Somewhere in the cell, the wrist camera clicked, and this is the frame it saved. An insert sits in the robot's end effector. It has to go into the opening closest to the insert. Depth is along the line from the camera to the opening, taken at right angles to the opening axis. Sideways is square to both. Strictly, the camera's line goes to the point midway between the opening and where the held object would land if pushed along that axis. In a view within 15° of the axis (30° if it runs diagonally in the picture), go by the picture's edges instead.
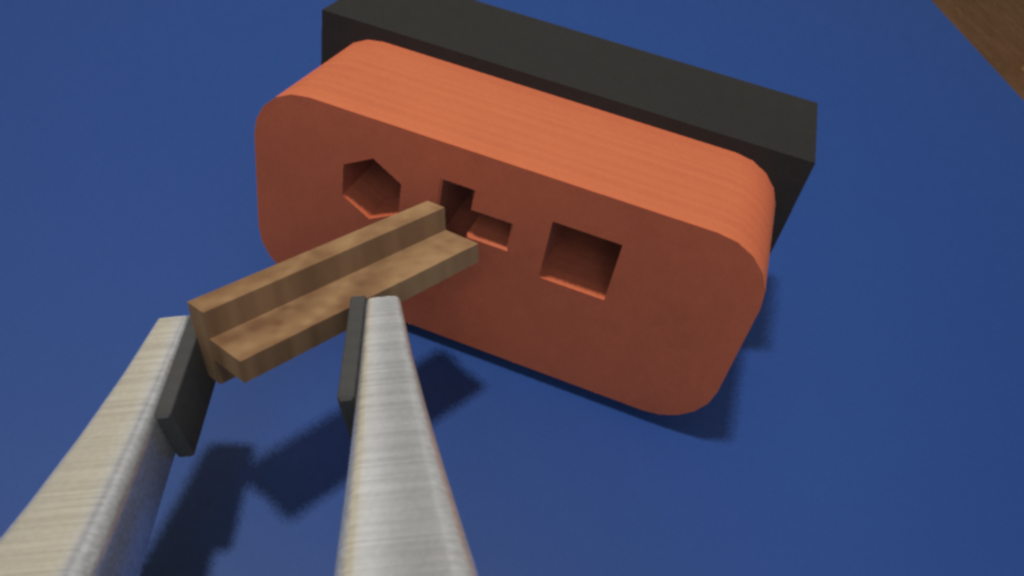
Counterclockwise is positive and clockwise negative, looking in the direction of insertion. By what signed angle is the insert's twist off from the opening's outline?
+14°
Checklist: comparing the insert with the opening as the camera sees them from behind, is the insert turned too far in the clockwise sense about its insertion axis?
No
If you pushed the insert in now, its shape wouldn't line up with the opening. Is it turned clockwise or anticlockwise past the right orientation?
It's turned anticlockwise past it.
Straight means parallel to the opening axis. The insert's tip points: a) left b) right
b
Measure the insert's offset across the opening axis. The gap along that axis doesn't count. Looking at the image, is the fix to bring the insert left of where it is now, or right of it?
The fix is to bring it right.
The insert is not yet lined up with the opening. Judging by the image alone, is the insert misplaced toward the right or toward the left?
Toward the left
